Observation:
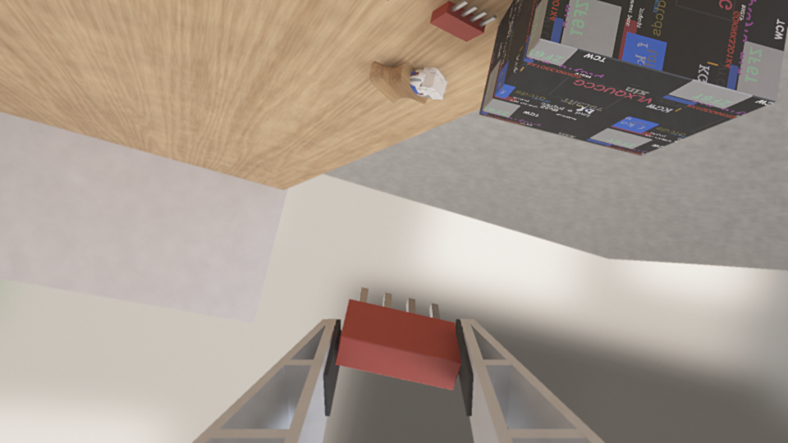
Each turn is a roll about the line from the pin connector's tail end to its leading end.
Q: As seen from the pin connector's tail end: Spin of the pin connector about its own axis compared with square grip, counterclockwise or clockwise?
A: clockwise
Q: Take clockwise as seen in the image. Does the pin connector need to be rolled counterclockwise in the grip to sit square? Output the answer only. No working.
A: yes
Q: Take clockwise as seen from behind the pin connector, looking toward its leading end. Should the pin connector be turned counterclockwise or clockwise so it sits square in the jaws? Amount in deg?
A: counterclockwise, 14°
